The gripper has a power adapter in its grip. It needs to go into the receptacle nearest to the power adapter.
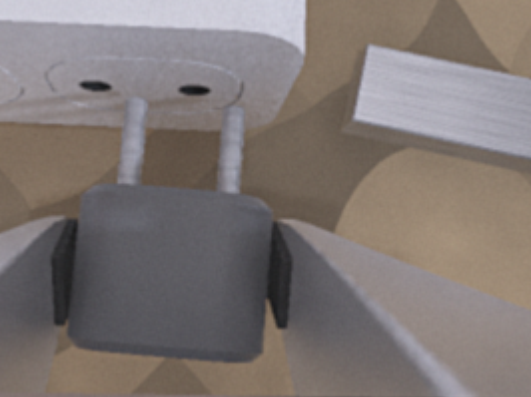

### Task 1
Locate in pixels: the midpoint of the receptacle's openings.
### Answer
(144, 88)
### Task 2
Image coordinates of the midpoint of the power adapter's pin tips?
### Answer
(185, 103)
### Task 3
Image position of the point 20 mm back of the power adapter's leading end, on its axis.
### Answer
(176, 205)
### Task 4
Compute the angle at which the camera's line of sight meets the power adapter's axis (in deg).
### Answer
72
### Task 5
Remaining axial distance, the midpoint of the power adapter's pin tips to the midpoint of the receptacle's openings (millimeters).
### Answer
2.2 mm
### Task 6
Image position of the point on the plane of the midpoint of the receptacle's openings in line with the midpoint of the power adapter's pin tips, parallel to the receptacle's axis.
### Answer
(186, 92)
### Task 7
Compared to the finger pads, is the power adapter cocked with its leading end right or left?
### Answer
right
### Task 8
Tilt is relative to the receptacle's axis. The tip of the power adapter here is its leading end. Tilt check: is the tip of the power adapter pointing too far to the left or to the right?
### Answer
right
